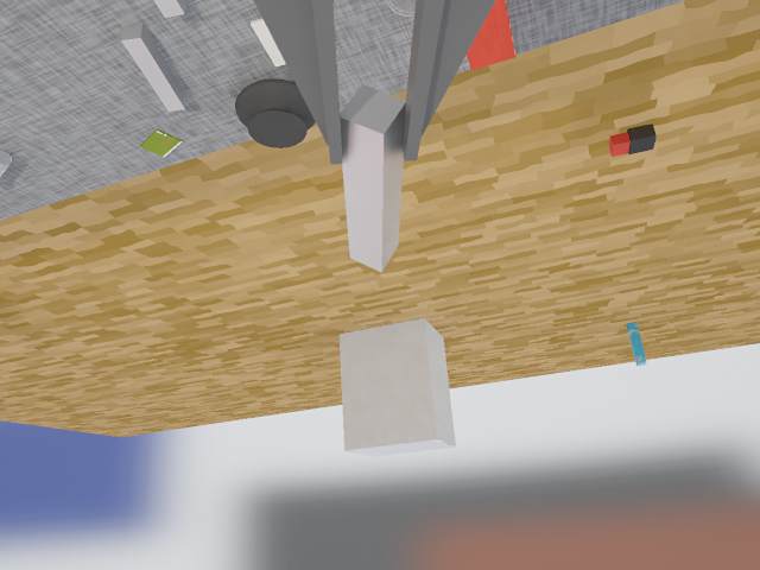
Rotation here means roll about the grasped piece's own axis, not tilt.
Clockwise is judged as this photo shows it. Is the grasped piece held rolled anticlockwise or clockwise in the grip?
clockwise
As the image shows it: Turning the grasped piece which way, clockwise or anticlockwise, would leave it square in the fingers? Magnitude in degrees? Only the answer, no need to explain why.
anticlockwise, 31.8°
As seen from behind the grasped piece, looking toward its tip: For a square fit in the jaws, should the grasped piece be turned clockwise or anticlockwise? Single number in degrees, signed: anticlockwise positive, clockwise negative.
31.8
